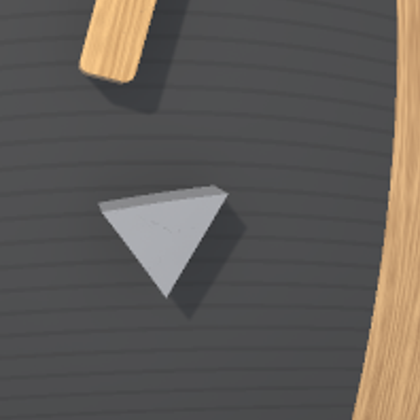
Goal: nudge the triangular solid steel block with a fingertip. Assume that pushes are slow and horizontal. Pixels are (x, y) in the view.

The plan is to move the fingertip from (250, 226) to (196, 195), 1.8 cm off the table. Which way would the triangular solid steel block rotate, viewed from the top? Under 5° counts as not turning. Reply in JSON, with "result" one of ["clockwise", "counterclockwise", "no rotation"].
{"result": "counterclockwise"}

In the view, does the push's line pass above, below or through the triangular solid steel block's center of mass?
Above it

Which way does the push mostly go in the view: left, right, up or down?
left
